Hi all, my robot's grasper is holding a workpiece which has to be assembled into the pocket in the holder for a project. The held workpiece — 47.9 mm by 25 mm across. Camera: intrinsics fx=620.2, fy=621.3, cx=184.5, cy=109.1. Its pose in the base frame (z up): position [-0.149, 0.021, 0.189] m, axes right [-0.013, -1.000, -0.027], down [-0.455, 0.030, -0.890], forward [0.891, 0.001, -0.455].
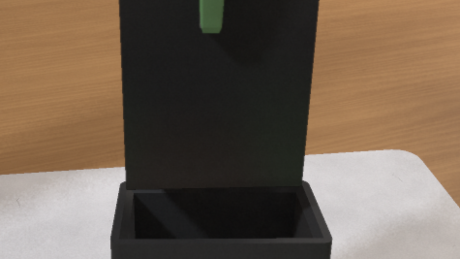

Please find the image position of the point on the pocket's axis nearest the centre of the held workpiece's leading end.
[218, 178]

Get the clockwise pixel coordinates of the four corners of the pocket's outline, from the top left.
[133, 187], [296, 186], [314, 234], [126, 235]

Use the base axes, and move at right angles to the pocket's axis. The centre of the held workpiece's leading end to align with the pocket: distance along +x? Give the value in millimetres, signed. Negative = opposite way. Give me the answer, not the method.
-7.3

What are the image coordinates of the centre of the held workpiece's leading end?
[210, 166]

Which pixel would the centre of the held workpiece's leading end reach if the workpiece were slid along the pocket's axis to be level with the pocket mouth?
[210, 196]

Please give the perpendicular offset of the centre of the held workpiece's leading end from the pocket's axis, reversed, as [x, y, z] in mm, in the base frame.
[-7.3, -1.9, 0.8]

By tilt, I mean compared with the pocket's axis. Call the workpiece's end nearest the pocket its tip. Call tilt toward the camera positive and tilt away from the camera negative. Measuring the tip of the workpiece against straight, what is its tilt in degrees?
-3°

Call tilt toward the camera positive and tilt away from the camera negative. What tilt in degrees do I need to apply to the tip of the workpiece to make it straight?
+3°

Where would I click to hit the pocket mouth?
[217, 209]

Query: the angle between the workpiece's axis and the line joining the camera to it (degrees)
61°

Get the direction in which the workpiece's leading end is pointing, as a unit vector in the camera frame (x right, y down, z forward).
[-0.01, 0.92, 0.40]

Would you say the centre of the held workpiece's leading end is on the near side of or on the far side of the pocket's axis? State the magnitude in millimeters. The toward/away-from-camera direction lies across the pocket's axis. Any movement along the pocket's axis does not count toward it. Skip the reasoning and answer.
far side, 7.2 mm

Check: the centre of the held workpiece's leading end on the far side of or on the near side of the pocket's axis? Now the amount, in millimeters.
far side, 7.2 mm

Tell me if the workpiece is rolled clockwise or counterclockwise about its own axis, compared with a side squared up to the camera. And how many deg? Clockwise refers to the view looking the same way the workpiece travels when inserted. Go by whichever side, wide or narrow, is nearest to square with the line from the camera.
counterclockwise, 6°

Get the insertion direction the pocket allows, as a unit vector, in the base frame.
[-0.11, 0.03, -0.99]

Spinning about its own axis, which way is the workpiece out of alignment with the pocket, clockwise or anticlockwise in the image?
It's out anticlockwise.

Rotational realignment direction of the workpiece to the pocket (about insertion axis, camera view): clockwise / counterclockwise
clockwise

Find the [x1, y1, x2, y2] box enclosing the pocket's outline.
[126, 186, 314, 235]

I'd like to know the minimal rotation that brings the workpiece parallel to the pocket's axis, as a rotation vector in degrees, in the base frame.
[0, 3, 0]

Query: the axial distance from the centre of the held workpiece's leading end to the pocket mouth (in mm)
9.8 mm
